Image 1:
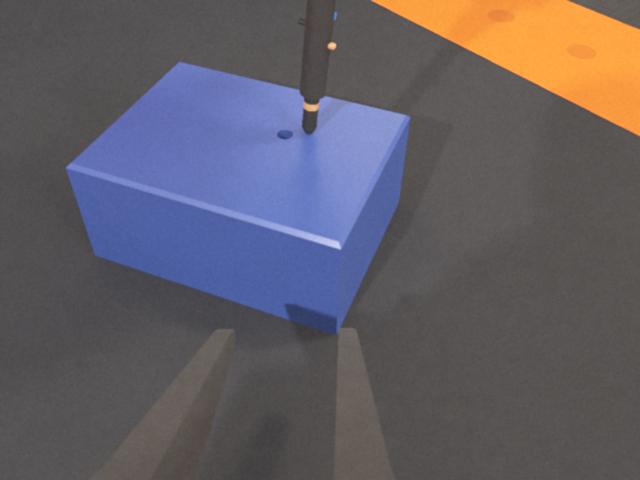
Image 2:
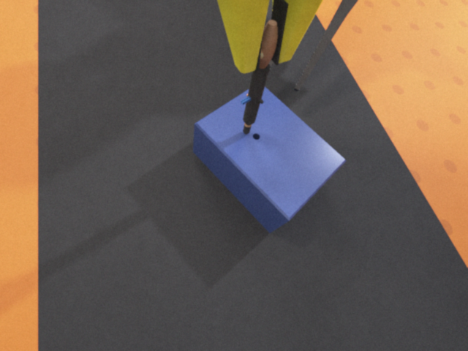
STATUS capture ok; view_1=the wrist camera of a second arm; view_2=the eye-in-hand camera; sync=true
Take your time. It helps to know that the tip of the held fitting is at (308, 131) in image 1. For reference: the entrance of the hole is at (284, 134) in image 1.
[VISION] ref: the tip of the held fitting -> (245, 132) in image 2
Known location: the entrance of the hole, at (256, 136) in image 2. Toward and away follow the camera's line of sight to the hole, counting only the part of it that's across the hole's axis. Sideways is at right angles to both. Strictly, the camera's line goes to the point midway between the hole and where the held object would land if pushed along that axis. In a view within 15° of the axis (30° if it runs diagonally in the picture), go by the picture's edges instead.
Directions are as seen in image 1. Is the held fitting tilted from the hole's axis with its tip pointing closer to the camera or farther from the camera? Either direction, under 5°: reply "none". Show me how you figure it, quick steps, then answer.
Tip at (308, 131)
30 mm back along its center line: (319, 25)
If it were straight, that would be at (309, 26)
The difference has a component of 0.8 px farther from the camera
At about 2.07 px/mm, that's 0.8 / 2.07 = 0.4 mm
Its top leans asin(0.4 / 30) = 1° that way, so its tip points closer to the camera
Final answer: none
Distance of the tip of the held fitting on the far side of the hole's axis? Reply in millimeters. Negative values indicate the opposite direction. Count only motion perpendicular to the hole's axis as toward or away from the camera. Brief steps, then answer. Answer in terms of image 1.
Image 1: tip at (308, 131), hole at (284, 134)
Image 2: tip at (245, 132), hole at (256, 136)
Let g be the gap along the axis, d the offset away from image 1's camera, and s the offset to the right in image 1
s ≈ 6.3 mm
In image 1 it looks 0.5 mm out along the axis: 0.81 g + 0.59 d - 0.01 s = 0.5
In image 2 it looks -0.5 mm out along the axis: 0.6 g - 0.8 d - 0.01 s = -0.5
Solving: g = 0.2 mm, d = 0.7 mm
Final answer: +0.7
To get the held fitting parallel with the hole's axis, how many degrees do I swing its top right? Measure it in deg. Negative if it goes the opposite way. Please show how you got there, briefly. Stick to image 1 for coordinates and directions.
Tip at (308, 131)
30 mm back along its center line: (319, 25)
If it were straight, that would be at (309, 26)
The difference has a component of 10.1 px right
At about 4.29 px/mm, that's 10.1 / 4.29 = 2.4 mm
Its top leans asin(2.4 / 30) = 5° that way, so its tip points left
Final answer: -5
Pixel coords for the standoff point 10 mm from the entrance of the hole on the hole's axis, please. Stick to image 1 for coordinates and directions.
(284, 102)
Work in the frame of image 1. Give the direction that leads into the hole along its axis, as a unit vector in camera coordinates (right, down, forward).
[-0.02, 0.70, 0.71]
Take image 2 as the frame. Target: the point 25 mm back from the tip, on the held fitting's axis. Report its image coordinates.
(253, 102)
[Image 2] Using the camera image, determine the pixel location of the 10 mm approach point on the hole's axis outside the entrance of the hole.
(261, 126)
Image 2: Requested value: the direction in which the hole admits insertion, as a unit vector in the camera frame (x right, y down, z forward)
[-0.17, 0.41, 0.90]
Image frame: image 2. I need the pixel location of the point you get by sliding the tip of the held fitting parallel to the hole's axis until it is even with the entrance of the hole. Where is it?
(245, 132)
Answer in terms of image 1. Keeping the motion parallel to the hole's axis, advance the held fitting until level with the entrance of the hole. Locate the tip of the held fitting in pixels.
(308, 132)
